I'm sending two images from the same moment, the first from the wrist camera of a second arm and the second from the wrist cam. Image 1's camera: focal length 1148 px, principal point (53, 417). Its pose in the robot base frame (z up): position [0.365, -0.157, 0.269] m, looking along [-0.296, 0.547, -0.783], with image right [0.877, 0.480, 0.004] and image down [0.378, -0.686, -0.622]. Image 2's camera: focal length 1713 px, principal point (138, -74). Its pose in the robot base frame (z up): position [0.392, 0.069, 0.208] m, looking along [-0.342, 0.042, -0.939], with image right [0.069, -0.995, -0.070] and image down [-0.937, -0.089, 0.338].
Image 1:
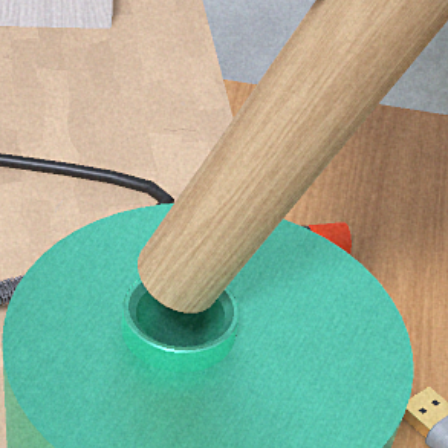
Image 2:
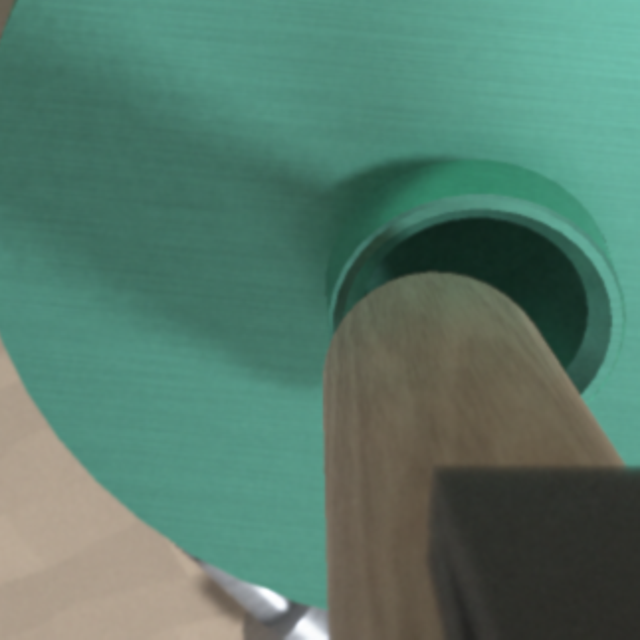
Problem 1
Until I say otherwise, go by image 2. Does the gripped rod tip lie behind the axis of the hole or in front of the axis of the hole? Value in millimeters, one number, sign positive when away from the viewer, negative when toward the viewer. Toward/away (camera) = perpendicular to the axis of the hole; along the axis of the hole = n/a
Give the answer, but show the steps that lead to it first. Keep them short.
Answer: Image 2: tip at (436, 383), hole at (476, 326)
Image 1: tip at (174, 280), hole at (181, 308)
Let g be the gap along the axis, d the offset away from image 2's camera, and s the offset to the right in image 2
s ≈ -5.0 mm
In image 2 it looks 4.7 mm out along the axis: 0.55 g + 0.84 d + 0.02 s = 4.7
In image 1 it looks 6.8 mm out along the axis: 0.7 g + 0.04 d - 0.71 s = 6.8
Solving: g = 4.5 mm, d = 2.8 mm
=> +2.8
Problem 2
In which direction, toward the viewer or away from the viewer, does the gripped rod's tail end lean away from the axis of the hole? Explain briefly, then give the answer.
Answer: If it were straight, the gripped rod would be seen about 35° from end-on
It's seen about 13° from end-on
Its tail end leans 35 - 13 = 22° toward the viewer, so its tip points away from the viewer
=> toward
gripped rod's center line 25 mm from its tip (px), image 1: (220, 219)
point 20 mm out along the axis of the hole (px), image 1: (188, 250)
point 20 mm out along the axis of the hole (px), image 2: (502, 450)
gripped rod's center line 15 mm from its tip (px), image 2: (448, 421)
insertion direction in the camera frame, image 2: [0.07, -0.34, 0.94]
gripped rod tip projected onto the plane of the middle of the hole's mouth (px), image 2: (432, 357)
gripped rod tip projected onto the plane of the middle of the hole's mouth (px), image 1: (173, 292)
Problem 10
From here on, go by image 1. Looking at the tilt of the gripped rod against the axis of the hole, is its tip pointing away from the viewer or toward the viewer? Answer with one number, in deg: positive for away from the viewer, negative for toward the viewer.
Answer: +4
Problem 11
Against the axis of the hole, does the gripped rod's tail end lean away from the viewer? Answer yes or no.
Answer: no
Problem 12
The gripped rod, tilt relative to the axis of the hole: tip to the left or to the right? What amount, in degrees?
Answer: 21 deg left
